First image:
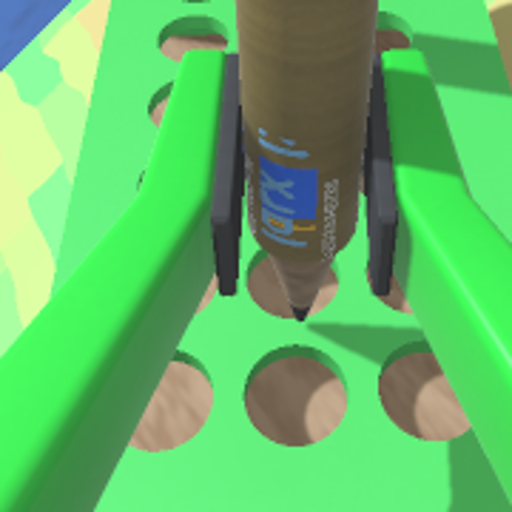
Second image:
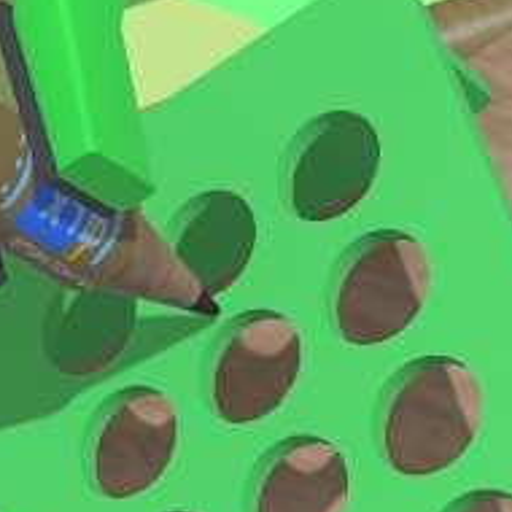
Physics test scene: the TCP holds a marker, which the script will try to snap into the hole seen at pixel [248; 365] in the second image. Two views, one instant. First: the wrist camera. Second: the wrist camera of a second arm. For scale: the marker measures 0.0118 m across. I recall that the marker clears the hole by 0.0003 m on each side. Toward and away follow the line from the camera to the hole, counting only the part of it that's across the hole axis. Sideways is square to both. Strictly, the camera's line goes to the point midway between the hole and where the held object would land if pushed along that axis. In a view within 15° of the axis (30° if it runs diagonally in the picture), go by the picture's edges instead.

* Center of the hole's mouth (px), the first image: (292, 276)
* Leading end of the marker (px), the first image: (300, 317)
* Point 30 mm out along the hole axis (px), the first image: (289, 120)
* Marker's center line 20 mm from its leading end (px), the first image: (302, 223)
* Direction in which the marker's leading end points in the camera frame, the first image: [-0.01, 0.72, 0.69]
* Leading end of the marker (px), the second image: (215, 311)
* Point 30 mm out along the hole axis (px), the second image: (79, 261)
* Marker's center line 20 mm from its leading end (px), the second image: (102, 239)
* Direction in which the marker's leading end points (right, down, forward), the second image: [0.54, 0.32, 0.78]
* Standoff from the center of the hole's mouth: 1.4 mm
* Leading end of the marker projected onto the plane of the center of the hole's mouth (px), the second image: (223, 316)
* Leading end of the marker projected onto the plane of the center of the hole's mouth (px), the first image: (300, 323)
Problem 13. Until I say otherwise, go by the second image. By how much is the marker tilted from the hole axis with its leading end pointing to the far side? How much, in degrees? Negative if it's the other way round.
-1
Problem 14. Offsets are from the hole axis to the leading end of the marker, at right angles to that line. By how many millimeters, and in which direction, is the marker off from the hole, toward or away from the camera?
6.3 mm away from the camera
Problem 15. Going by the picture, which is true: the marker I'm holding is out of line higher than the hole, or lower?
higher
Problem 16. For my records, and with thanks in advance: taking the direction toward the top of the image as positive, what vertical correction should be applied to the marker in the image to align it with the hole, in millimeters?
-2.9 mm
